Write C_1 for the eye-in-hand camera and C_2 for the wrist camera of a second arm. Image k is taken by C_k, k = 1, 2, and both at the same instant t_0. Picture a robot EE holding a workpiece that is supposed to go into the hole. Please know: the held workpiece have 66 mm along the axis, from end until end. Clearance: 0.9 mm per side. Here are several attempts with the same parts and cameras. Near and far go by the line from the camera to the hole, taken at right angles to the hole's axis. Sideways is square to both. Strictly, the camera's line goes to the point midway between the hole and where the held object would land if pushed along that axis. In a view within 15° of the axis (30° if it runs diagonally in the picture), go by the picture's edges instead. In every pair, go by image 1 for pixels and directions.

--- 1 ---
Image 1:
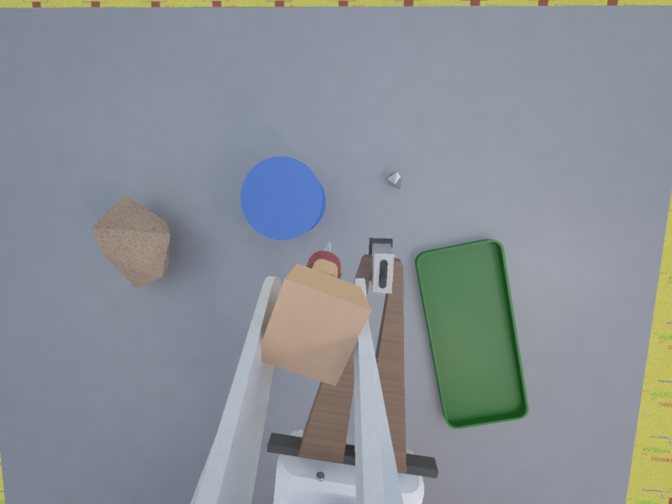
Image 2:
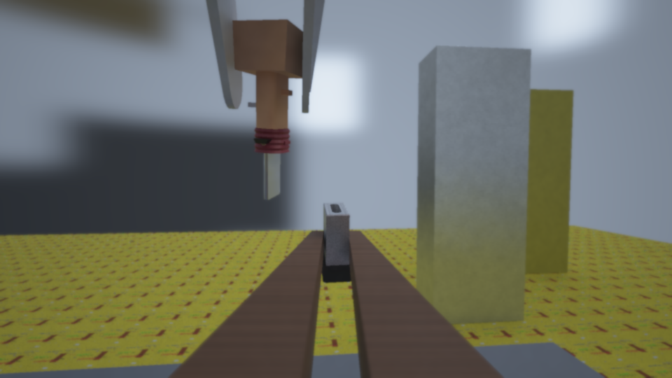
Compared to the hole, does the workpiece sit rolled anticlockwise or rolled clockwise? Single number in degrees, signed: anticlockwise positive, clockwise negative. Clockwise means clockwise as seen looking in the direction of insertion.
-20
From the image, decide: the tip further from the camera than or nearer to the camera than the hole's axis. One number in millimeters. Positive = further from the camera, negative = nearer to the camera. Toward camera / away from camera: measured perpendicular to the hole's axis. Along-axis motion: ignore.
-9.5
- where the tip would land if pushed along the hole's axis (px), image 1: [326, 252]

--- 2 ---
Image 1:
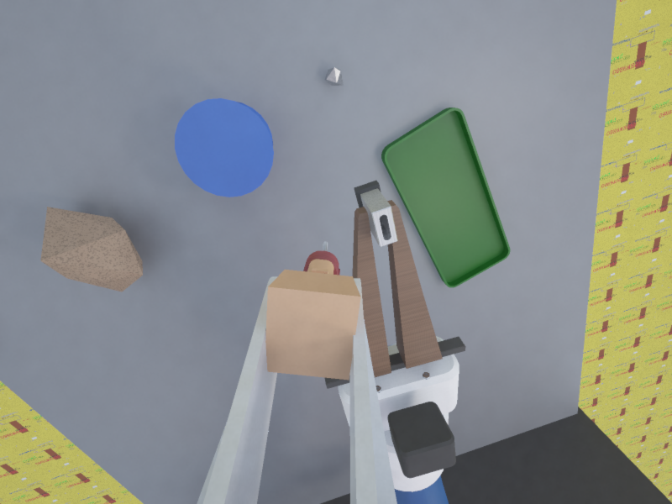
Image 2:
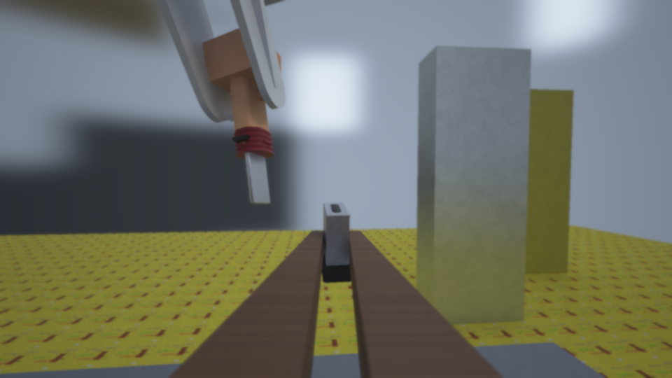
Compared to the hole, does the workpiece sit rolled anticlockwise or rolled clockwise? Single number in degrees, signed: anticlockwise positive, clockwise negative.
-23
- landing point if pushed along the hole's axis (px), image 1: [323, 250]

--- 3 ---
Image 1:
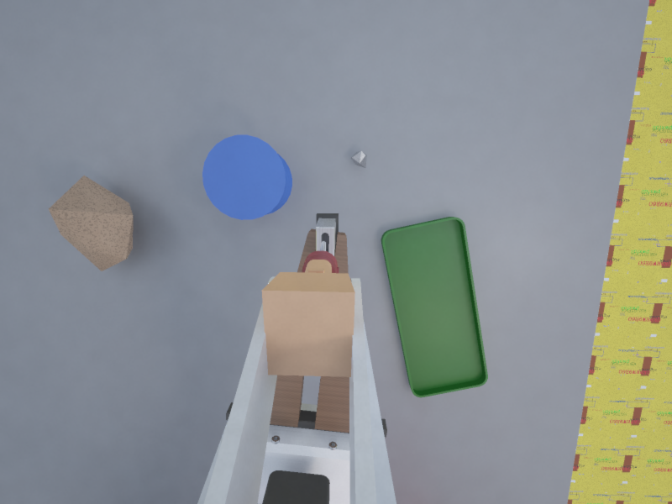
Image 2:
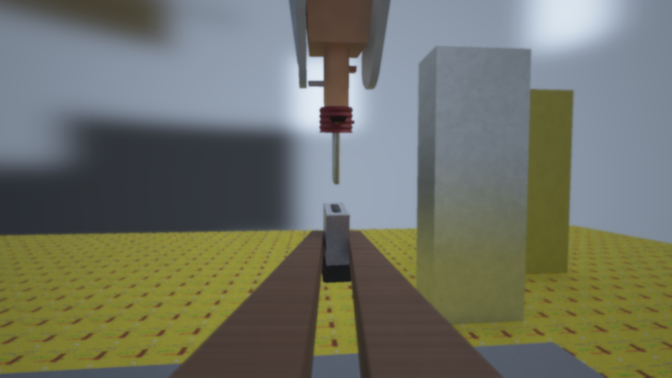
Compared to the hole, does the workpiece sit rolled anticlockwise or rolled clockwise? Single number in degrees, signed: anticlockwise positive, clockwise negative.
0
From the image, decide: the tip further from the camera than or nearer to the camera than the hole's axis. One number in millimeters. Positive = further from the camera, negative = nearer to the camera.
0.0
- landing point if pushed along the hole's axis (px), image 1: [325, 246]
